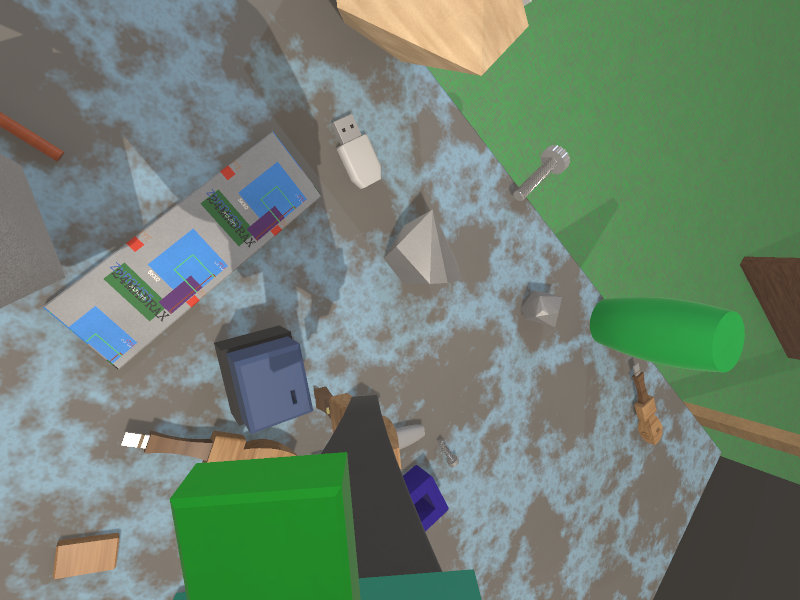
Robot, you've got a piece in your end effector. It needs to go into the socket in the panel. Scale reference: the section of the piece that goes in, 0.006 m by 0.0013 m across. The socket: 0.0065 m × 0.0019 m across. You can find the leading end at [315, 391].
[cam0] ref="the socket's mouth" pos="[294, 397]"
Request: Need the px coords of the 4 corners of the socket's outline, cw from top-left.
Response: [290, 391], [294, 389], [297, 403], [293, 404]

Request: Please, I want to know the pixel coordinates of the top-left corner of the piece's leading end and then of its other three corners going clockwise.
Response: [312, 385], [315, 384], [317, 397], [314, 398]

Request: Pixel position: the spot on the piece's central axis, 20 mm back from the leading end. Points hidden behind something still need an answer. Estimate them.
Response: [328, 403]

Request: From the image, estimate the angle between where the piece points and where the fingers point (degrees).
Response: 24.8

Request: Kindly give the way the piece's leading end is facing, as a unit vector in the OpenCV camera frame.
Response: [-0.44, -0.08, 0.89]

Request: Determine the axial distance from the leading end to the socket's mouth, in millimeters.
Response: 1.1

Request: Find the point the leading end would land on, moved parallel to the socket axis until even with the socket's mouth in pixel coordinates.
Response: [314, 390]

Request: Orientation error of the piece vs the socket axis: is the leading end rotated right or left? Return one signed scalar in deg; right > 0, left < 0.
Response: 4.1

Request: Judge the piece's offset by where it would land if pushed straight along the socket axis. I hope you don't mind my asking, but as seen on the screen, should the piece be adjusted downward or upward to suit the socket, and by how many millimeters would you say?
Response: Downward, 1.4 mm

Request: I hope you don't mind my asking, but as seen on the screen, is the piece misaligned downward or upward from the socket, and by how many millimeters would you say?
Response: Upward, 1.4 mm

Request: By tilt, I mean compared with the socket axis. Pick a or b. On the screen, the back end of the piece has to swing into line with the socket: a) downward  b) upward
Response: a
